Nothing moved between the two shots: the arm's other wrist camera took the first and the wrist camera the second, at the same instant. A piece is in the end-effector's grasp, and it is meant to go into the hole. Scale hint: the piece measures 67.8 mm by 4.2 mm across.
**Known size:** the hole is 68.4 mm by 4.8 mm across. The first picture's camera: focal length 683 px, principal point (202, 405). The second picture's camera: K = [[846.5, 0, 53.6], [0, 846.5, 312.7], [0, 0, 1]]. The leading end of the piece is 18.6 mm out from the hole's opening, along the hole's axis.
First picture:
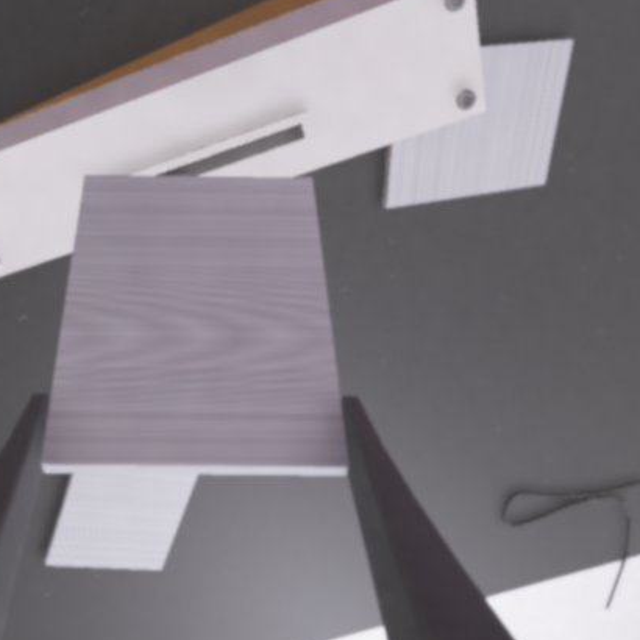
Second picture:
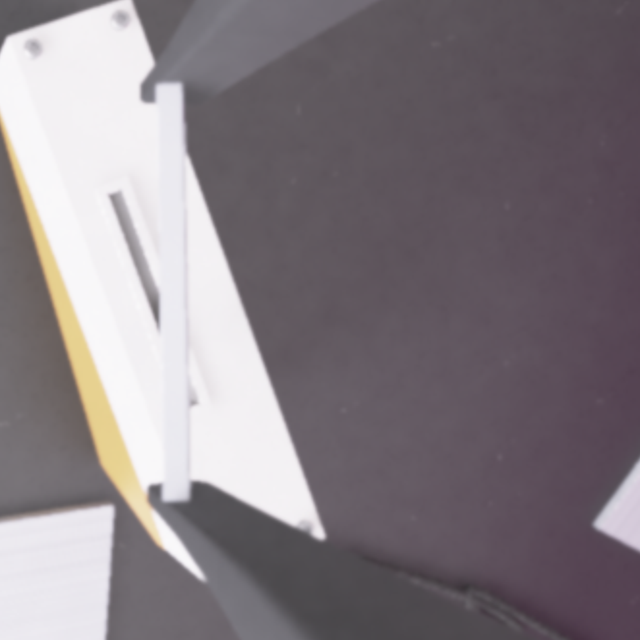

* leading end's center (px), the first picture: (198, 181)
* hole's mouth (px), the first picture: (200, 166)
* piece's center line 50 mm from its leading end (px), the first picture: (196, 307)
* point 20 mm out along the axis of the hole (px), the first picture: (200, 187)
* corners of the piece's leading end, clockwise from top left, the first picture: (84, 174), (312, 177), (310, 188), (86, 185)
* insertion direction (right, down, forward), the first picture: [0.00, -0.60, 0.80]
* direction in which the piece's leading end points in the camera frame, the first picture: [0.00, -0.84, 0.55]
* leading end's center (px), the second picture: (180, 296)
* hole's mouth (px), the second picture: (155, 299)
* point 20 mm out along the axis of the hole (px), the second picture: (177, 298)
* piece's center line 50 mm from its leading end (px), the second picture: (177, 295)
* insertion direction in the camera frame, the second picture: [-0.19, 0.00, 0.98]
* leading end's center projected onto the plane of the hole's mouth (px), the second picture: (159, 297)
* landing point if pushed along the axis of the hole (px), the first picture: (198, 162)
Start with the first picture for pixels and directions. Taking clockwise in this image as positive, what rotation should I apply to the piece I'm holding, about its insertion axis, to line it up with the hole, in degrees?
-20°
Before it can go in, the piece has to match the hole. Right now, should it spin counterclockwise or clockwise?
counterclockwise
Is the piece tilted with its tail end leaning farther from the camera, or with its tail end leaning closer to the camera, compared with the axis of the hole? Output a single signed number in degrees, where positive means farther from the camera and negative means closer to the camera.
20
